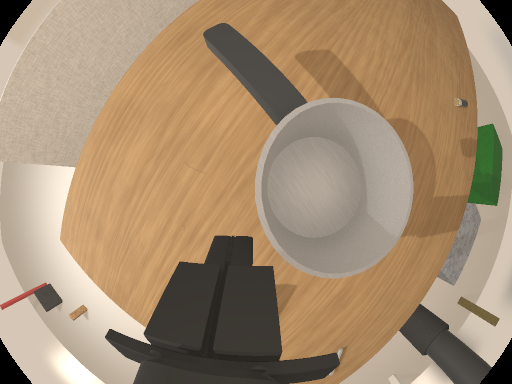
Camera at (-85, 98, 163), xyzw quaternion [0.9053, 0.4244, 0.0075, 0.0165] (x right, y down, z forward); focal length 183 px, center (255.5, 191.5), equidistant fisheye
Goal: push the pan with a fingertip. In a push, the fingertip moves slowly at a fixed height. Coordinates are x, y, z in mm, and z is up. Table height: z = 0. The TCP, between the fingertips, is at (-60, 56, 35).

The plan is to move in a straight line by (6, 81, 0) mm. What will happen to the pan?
It slides along with almost no turn.

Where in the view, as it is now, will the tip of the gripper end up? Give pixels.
(324, 184)
